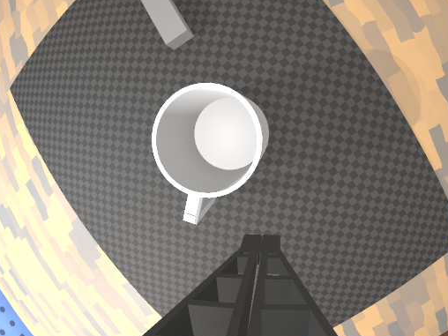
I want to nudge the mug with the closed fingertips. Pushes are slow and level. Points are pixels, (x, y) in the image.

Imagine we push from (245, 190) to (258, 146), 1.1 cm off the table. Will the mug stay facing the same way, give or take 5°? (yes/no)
no
